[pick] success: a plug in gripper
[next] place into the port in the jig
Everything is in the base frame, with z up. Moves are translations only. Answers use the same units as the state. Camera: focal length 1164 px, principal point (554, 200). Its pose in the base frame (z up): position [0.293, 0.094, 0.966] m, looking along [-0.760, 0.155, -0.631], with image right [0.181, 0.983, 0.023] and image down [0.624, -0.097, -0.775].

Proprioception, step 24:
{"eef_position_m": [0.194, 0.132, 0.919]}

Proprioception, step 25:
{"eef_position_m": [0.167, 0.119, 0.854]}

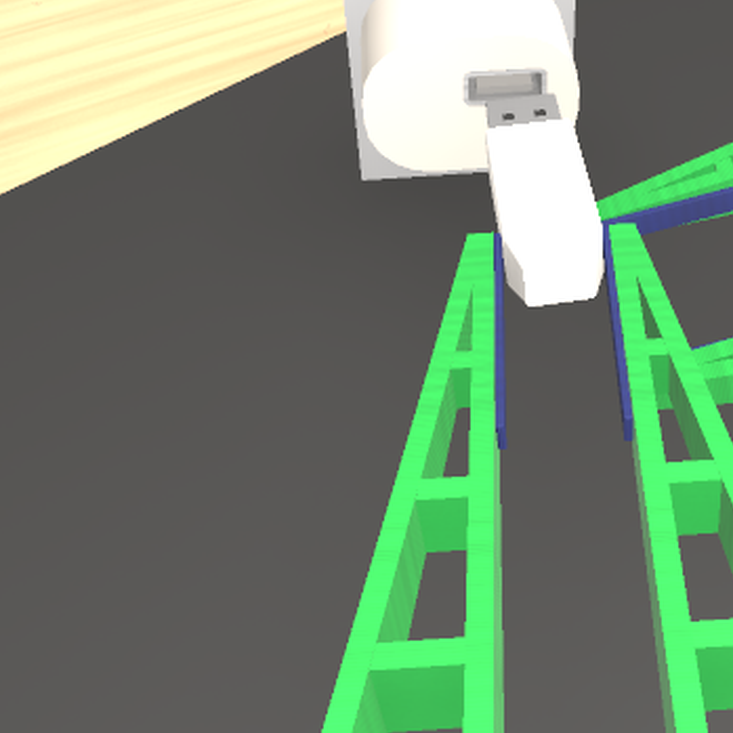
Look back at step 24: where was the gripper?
[0.194, 0.132, 0.919]
